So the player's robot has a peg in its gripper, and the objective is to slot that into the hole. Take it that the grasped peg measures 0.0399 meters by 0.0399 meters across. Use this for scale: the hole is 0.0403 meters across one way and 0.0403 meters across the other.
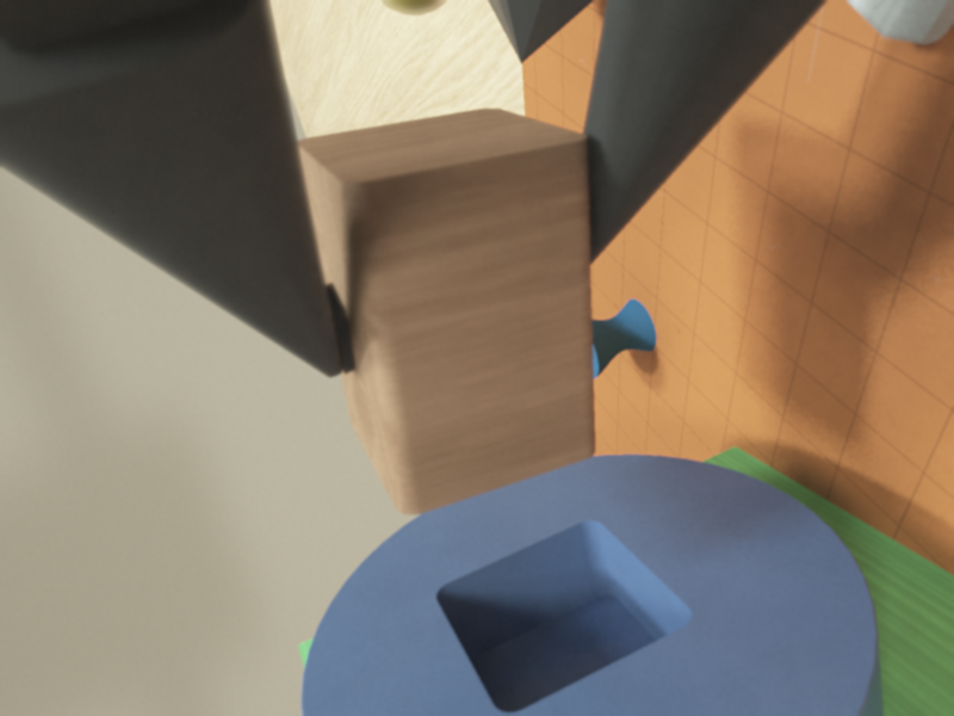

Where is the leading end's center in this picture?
[466, 433]

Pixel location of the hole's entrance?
[554, 603]

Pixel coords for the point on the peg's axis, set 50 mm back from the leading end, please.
[437, 190]

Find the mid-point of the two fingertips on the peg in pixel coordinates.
[455, 315]

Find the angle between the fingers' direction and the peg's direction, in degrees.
38°

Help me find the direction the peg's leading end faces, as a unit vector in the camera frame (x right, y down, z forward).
[0.09, 0.89, 0.45]

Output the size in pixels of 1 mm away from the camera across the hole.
3.4

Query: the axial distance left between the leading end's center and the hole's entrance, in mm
33.2 mm

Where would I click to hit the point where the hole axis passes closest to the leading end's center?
[517, 462]

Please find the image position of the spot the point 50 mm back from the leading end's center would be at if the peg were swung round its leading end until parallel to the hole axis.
[396, 192]

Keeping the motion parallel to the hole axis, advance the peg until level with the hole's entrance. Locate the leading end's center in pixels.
[504, 564]

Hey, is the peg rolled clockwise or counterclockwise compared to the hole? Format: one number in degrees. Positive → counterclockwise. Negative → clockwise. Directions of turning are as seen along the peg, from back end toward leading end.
+1

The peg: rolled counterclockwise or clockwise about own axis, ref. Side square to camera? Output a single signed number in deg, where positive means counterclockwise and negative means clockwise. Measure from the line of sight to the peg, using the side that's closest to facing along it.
+18

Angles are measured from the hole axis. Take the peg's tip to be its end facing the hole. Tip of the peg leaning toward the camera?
No

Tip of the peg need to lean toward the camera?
Yes

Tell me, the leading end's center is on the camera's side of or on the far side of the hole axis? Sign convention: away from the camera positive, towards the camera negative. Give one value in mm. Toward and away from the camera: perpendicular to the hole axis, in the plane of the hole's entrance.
+16.4

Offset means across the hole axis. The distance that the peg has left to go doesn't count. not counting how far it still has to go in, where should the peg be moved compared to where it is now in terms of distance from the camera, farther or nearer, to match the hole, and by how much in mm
nearer, 16.4 mm

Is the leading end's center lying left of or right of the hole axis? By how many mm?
Left, 7.9 mm

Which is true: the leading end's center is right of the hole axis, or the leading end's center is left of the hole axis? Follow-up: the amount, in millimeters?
Left, 7.9 mm

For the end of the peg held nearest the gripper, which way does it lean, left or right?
right

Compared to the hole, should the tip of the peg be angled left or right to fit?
Right.

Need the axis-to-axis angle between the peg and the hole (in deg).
10°
